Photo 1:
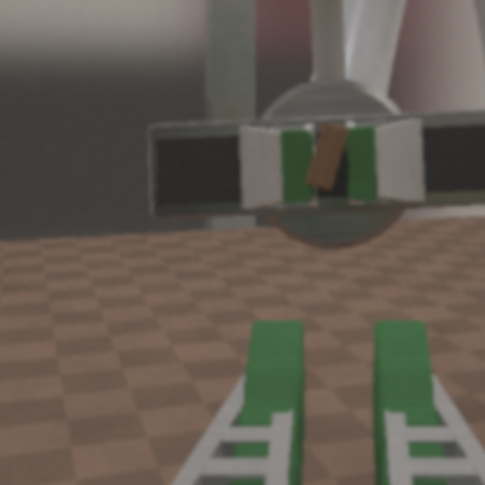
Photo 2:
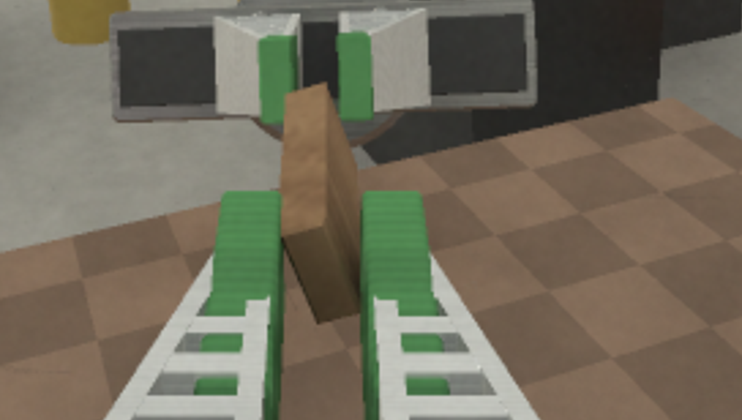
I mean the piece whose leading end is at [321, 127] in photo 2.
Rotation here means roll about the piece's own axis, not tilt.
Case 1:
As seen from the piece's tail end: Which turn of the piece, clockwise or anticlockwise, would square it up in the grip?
Clockwise

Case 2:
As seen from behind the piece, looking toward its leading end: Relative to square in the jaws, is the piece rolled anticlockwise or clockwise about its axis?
Anticlockwise
